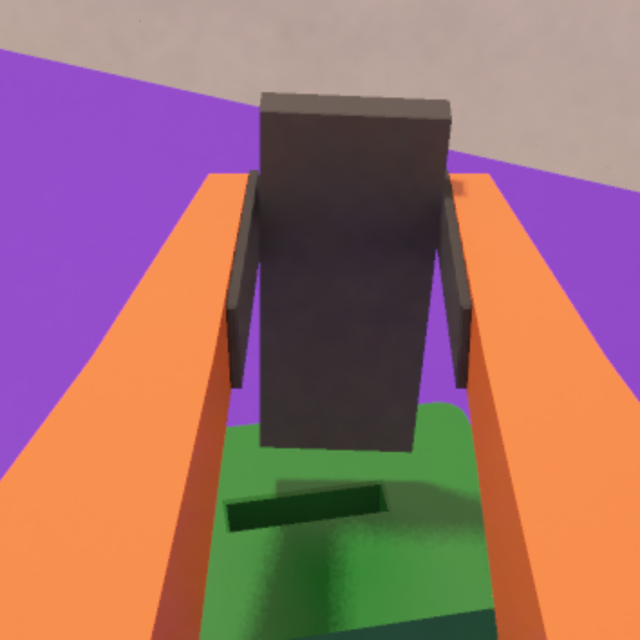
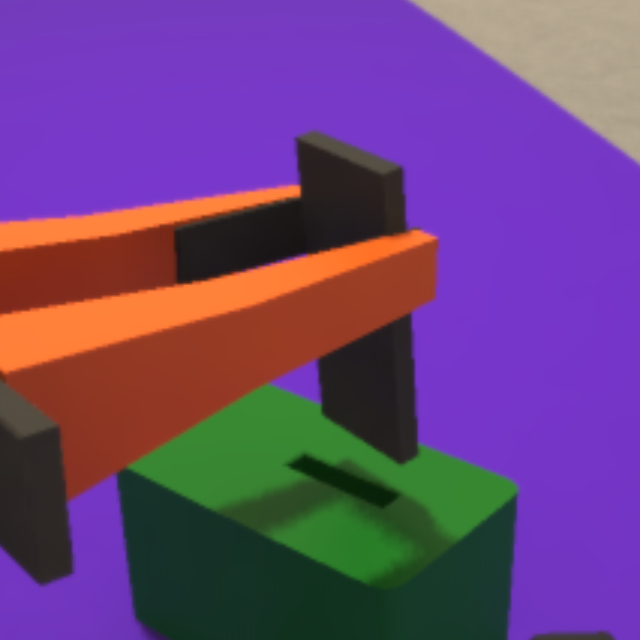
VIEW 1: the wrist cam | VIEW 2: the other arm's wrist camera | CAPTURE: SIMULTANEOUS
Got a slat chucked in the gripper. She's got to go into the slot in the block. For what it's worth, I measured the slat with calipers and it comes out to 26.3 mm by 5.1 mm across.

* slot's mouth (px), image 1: (307, 505)
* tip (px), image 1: (336, 439)
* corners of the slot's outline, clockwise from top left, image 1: (225, 501), (380, 481), (388, 508), (229, 530)
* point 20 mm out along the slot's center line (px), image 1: (306, 418)
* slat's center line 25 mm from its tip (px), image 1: (342, 333)
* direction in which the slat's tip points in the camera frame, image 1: [-0.05, 0.80, 0.60]
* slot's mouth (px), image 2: (342, 478)
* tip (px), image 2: (369, 435)
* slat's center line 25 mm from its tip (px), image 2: (362, 339)
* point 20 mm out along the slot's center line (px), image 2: (340, 401)
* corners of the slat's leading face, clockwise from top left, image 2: (322, 416), (339, 406), (418, 456), (401, 466)
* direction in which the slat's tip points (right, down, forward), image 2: [0.08, 0.84, 0.54]
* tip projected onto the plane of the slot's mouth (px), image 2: (369, 481)
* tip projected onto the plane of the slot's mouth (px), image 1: (335, 489)

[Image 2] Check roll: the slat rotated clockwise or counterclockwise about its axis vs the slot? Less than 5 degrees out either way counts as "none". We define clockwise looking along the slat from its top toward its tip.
clockwise

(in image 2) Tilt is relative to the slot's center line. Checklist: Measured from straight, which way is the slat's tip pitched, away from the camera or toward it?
The tip is pitched 5° away from the camera.

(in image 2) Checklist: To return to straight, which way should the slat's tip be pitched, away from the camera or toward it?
The tip should be pitched 5° toward the camera.

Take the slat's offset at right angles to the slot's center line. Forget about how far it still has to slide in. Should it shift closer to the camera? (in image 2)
No

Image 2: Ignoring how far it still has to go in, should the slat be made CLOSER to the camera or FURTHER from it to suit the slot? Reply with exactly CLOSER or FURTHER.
FURTHER

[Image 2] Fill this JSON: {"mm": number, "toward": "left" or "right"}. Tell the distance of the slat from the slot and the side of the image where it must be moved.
{"mm": 6, "toward": "left"}

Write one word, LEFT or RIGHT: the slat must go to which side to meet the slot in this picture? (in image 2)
LEFT

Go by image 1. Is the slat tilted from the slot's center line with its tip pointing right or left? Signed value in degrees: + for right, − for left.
-2

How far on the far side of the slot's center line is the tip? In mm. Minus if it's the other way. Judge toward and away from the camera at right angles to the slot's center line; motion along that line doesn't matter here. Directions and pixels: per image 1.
4

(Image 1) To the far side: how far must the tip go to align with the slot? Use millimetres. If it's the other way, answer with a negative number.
-4
